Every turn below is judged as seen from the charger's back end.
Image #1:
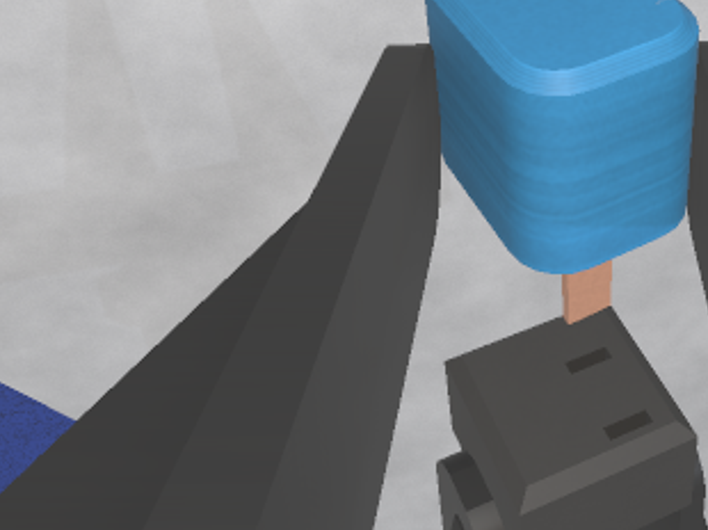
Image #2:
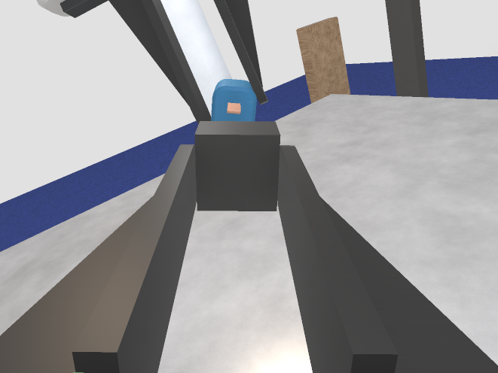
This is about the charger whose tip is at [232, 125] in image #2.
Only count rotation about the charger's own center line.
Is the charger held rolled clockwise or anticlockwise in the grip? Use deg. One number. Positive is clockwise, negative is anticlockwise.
-29
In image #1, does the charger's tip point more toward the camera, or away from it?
away
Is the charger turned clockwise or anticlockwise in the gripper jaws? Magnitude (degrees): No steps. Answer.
anticlockwise, 29°
